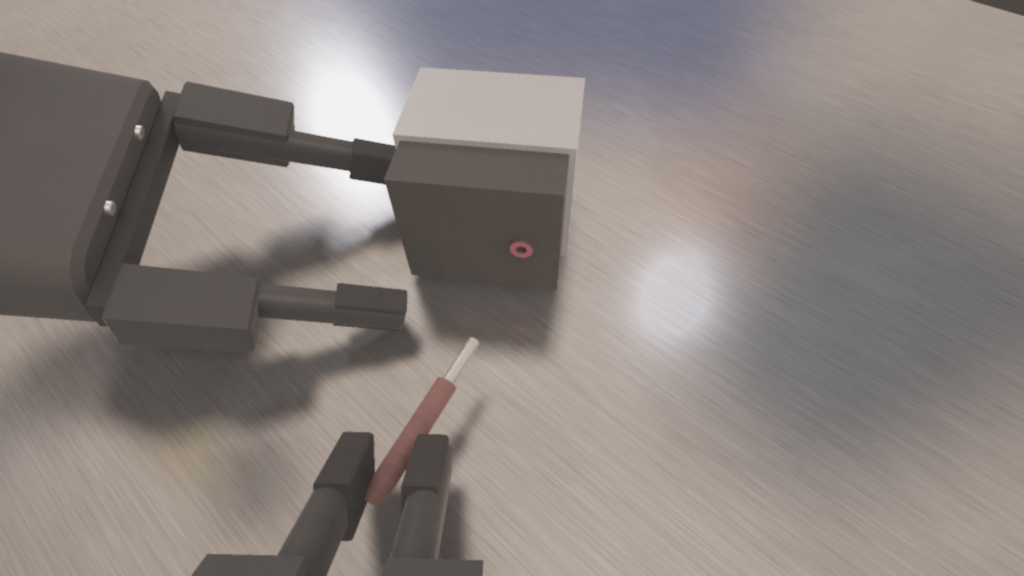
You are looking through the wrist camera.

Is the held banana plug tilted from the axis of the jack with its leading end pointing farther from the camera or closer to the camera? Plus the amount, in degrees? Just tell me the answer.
Closer, 3.7 degrees

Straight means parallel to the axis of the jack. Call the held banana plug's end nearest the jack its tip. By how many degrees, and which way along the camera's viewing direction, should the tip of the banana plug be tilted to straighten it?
3.7° away from the camera

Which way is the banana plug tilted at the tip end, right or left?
Right

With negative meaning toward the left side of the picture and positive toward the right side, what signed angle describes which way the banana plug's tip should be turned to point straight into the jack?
-19.1°

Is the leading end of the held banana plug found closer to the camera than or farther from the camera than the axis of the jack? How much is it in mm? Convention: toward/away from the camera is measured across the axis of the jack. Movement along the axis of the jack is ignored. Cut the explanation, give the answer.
Farther, 6 mm

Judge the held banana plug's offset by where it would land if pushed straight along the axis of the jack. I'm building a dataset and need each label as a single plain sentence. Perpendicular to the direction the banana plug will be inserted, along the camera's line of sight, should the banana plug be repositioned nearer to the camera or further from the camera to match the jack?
It should be repositioned nearer to the camera.
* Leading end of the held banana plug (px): (474, 339)
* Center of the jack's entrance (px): (521, 250)
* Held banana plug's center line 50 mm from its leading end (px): (388, 473)
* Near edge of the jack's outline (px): (521, 246)
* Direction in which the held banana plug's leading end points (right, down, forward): [0.47, -0.73, 0.50]
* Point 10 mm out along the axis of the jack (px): (517, 271)

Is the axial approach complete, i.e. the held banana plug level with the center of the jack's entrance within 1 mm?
No
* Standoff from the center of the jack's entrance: 37 mm
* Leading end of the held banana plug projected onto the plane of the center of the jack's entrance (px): (493, 254)
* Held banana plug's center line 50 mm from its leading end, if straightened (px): (442, 491)
